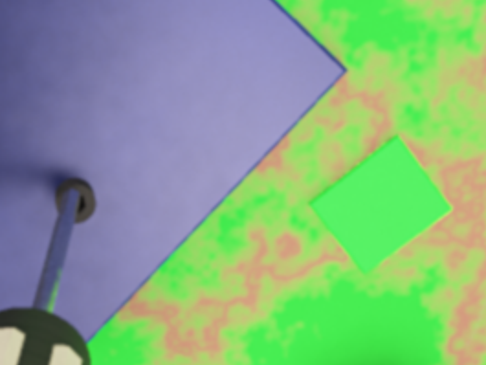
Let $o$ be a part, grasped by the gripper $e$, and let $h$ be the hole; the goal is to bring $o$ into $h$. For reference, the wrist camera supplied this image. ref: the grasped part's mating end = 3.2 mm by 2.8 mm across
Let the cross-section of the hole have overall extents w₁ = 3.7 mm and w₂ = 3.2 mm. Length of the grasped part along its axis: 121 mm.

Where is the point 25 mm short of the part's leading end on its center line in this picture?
(53, 266)

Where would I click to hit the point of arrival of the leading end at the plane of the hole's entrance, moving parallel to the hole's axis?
(71, 193)

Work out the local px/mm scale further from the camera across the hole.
5.3

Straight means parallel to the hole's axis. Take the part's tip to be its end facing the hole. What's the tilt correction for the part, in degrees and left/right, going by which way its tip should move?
12° left

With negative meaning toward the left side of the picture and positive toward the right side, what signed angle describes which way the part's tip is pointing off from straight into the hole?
+12°

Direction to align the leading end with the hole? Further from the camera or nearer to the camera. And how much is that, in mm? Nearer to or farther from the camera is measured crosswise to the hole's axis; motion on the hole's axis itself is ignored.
2.2 mm further

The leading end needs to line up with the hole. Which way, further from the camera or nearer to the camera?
further

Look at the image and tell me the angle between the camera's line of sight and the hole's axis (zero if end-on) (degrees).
17

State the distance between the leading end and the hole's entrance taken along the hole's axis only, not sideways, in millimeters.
1.8

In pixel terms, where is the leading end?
(71, 196)

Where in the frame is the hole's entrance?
(76, 204)

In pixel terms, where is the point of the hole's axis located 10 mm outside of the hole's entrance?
(79, 221)

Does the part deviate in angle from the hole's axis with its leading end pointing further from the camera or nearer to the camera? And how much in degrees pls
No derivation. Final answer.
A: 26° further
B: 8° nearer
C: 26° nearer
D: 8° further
B

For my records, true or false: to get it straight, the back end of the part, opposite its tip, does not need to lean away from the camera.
True

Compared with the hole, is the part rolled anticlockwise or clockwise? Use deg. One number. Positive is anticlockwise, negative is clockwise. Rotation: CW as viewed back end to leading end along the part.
-14

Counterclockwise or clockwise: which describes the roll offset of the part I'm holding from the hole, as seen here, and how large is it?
Clockwise, 14°.
